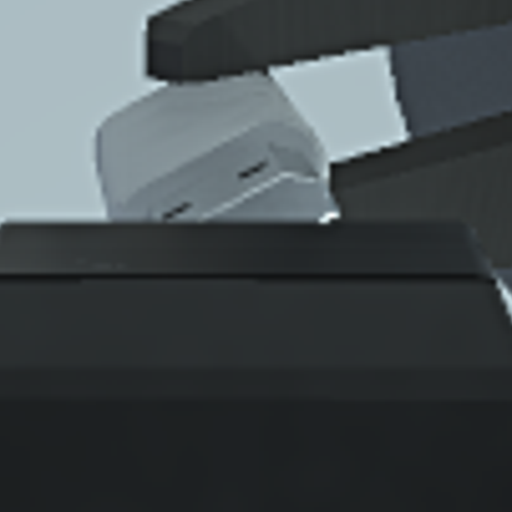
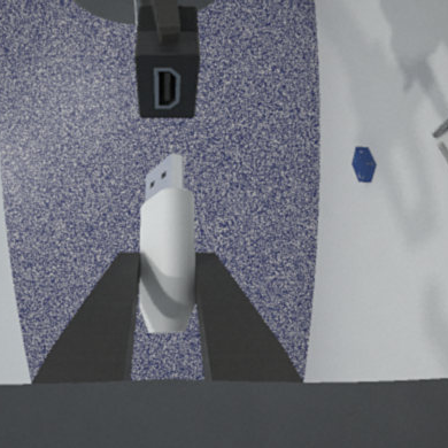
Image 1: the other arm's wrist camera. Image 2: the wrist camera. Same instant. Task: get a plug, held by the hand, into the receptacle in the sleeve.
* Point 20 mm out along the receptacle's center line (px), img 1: (235, 259)
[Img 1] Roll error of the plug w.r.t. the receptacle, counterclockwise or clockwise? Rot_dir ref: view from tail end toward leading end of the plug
Clockwise
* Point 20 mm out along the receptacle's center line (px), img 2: (166, 145)
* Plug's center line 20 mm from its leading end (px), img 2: (166, 244)
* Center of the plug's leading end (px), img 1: (237, 233)
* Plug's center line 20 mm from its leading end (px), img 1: (204, 163)
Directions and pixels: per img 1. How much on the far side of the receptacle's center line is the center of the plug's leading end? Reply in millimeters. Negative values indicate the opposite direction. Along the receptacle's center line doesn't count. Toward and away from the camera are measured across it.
0
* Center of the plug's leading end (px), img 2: (166, 165)
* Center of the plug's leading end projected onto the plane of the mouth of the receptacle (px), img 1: (236, 367)
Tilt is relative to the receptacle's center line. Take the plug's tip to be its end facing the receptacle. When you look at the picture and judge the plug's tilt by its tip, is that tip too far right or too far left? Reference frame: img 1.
The tip is too far right.
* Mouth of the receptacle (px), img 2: (167, 89)
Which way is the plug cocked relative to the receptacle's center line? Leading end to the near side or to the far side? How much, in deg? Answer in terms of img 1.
0.1° to the far side
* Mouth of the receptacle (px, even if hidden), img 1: (234, 365)
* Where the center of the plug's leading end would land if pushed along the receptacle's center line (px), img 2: (166, 88)
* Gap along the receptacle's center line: 26 mm
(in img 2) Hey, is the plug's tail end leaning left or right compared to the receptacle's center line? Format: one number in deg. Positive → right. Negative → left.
0.2
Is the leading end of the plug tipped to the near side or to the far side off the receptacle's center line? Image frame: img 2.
Near side
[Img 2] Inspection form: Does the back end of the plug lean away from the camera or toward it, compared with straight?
The back end leans 7.7° away from the camera.
